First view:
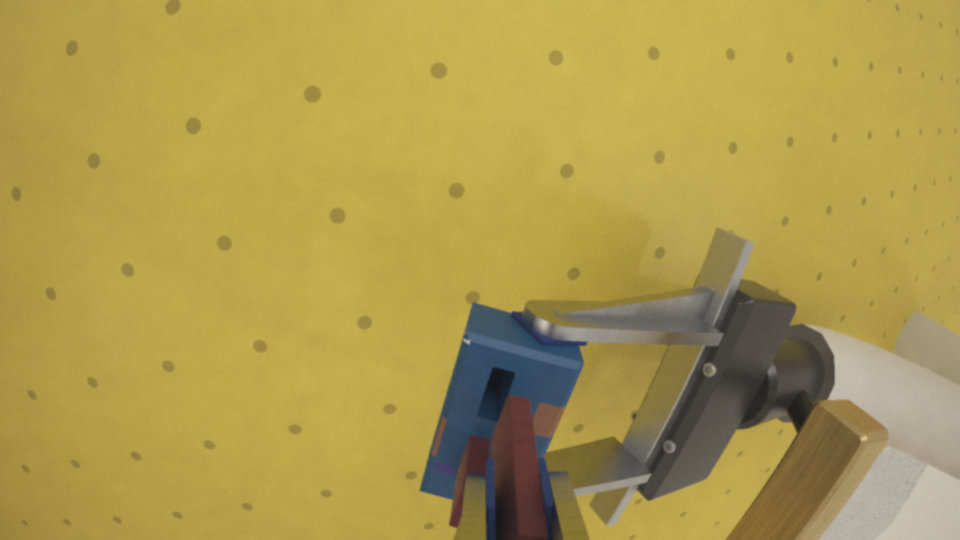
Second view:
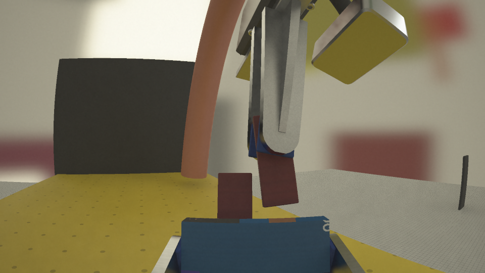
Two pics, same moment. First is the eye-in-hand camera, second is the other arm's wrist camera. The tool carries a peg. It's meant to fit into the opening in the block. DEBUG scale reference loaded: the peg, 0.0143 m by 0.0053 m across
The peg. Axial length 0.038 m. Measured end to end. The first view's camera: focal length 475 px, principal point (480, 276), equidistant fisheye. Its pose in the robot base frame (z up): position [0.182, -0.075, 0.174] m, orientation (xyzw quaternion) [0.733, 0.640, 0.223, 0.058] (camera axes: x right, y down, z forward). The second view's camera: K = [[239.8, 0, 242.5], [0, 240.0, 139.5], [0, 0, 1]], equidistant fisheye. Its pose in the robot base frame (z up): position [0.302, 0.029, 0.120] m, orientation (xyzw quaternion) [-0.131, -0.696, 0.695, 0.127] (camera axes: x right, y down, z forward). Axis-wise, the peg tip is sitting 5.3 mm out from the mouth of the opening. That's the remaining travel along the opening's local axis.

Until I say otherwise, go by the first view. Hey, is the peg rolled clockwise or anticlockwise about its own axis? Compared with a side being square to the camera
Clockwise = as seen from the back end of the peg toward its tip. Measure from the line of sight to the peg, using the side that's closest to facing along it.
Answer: Clockwise
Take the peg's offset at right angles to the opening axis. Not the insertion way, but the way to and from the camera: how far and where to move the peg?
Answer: 3 mm closer to the camera
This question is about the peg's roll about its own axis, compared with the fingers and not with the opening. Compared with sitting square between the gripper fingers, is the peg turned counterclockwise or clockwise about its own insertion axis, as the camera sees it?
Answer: Clockwise
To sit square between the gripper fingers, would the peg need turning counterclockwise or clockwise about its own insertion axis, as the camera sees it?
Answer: Counterclockwise
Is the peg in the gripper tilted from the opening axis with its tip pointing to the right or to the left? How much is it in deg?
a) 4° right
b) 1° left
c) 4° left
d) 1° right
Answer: c
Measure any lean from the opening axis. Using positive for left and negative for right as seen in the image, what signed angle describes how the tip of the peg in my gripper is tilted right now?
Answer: 4°
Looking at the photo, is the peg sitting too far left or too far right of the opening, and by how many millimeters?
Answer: Too far right, 4 mm
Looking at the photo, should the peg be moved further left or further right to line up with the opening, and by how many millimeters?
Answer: Further left, 4 mm
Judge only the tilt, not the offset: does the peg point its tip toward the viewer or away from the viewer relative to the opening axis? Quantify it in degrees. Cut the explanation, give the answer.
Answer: Toward, 7°
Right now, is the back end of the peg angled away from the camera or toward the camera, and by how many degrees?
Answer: Away from the camera, 7 degrees
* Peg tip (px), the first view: (510, 419)
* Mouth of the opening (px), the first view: (495, 395)
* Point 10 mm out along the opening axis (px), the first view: (493, 418)
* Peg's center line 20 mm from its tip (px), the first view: (515, 484)
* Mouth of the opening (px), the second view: (284, 218)
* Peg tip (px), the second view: (280, 205)
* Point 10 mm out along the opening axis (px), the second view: (283, 194)
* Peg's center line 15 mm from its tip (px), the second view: (276, 168)
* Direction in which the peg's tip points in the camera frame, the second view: [0.10, 0.97, -0.23]
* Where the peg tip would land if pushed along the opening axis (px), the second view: (280, 218)
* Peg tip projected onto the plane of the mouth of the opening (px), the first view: (510, 406)
